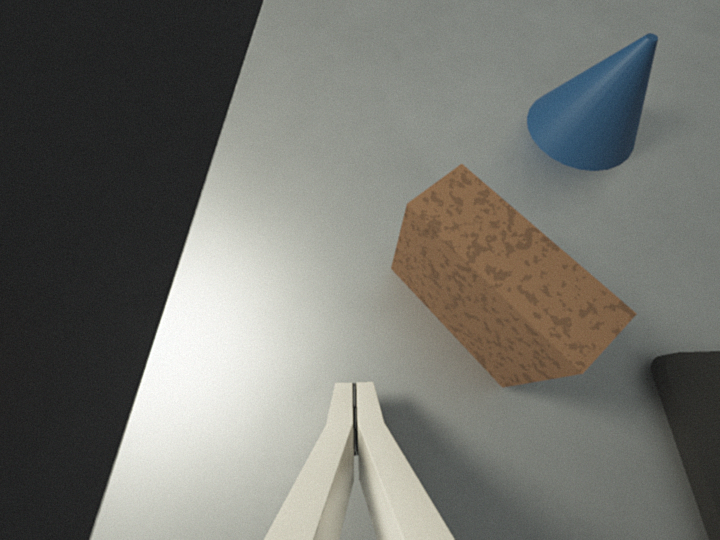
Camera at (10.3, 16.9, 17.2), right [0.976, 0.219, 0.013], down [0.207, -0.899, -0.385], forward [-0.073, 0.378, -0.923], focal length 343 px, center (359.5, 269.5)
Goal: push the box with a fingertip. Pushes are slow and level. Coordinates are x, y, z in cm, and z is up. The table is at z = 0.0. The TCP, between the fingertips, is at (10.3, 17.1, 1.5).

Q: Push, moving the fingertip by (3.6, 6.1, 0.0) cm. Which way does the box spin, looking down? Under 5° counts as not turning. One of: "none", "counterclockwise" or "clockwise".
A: clockwise
